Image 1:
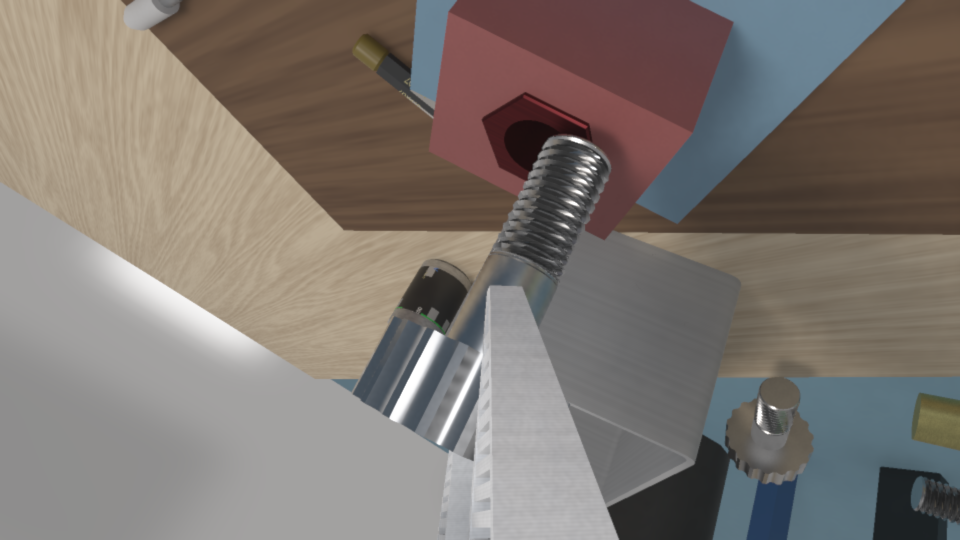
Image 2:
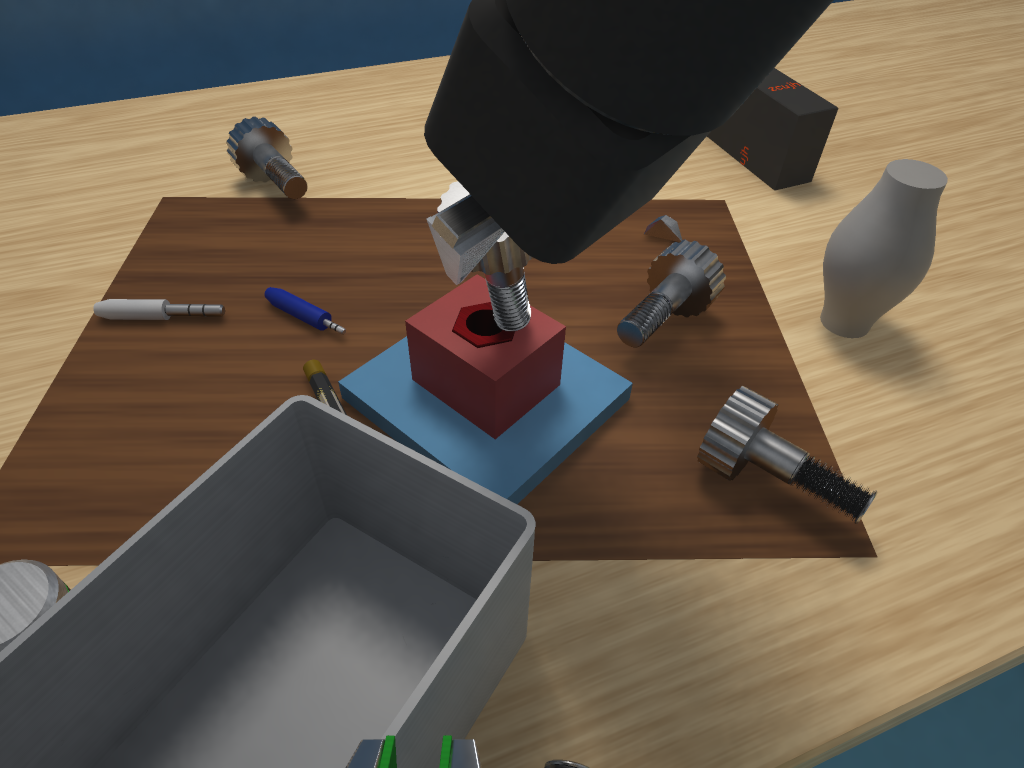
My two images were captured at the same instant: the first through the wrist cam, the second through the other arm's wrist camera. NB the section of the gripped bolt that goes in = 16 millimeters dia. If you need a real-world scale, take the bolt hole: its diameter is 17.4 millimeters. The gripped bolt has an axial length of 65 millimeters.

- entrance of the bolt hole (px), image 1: [538, 149]
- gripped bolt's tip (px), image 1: [578, 155]
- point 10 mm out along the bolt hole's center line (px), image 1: [521, 180]
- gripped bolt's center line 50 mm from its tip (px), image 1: [477, 365]
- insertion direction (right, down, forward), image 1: [0.43, -0.79, 0.44]
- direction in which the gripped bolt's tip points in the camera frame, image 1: [0.44, -0.87, 0.23]
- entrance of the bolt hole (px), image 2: [486, 322]
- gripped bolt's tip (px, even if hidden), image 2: [513, 318]
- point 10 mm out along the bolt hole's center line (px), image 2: [485, 304]
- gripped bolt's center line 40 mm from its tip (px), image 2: [500, 252]
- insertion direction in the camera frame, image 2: [-0.02, 0.69, 0.72]
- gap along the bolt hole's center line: 3 mm
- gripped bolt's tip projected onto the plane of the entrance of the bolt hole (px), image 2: [512, 323]
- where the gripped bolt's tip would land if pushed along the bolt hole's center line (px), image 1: [583, 146]
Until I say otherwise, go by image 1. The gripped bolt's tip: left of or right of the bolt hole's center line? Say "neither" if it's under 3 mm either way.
right
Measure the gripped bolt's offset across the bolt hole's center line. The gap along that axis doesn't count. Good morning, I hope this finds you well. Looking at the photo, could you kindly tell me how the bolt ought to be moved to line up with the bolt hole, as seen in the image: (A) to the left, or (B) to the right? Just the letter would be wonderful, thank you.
A
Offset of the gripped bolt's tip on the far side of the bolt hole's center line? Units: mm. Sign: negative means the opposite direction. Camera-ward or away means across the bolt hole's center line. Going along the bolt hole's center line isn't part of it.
-8
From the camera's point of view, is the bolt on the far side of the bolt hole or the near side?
The near side
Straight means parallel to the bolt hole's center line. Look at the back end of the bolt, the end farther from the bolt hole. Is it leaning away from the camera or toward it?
Away
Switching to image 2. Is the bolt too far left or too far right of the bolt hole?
right
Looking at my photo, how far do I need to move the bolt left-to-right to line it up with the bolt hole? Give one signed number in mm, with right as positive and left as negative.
-12 mm
